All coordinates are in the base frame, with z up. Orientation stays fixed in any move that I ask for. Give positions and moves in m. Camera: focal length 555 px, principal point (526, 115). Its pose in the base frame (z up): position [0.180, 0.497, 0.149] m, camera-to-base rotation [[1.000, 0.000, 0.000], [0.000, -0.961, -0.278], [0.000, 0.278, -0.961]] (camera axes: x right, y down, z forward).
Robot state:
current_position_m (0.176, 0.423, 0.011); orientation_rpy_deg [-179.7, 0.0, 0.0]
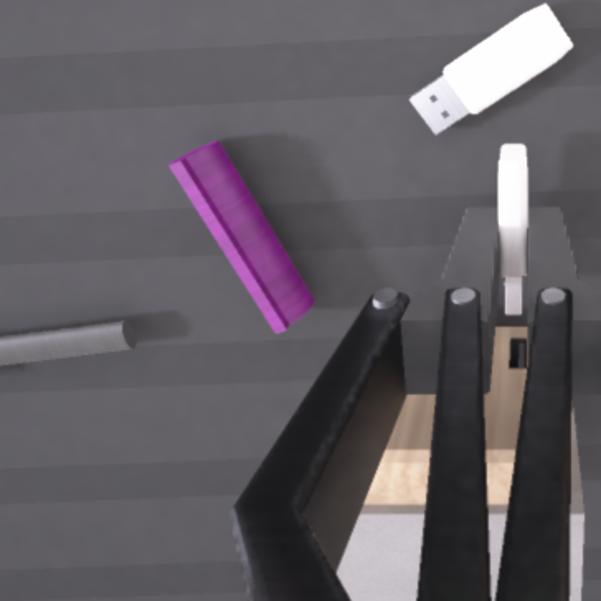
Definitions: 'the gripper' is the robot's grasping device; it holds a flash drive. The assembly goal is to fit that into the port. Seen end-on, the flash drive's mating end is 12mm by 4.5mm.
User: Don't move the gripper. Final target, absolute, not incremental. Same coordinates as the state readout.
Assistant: (0.176, 0.423, 0.011)
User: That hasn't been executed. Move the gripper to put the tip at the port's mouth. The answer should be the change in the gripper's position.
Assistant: (0.001, -0.011, 0.008)
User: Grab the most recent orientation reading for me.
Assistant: [-179.7, 0.0, 0.0]
